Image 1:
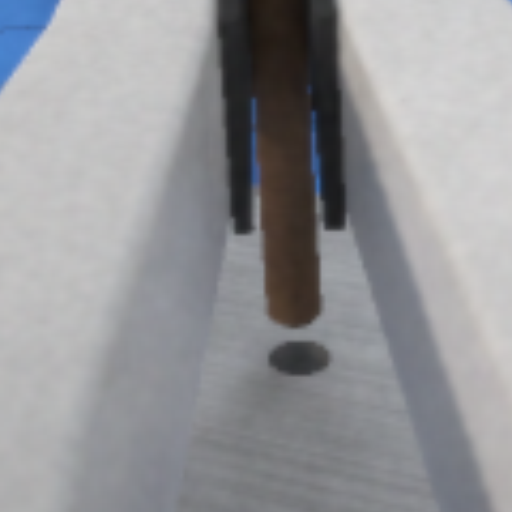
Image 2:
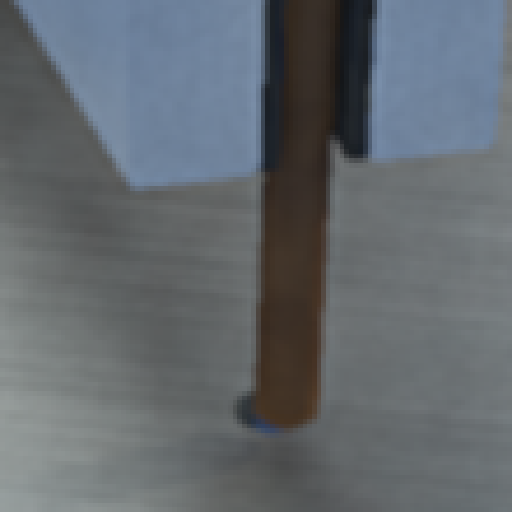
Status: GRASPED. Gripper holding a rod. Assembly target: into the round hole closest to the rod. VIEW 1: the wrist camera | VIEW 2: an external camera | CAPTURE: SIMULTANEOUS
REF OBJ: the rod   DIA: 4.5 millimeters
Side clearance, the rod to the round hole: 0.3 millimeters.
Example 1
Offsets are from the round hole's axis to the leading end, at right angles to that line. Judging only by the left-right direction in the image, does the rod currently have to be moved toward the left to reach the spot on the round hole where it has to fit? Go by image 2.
Yes

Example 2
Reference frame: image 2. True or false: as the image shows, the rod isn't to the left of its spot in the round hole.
True

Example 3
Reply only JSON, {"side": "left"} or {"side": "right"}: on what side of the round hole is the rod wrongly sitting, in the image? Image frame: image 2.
{"side": "right"}

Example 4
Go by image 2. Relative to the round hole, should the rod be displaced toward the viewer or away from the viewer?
Away from the viewer

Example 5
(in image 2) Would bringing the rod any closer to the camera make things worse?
Yes

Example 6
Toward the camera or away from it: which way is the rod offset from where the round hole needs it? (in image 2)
Toward
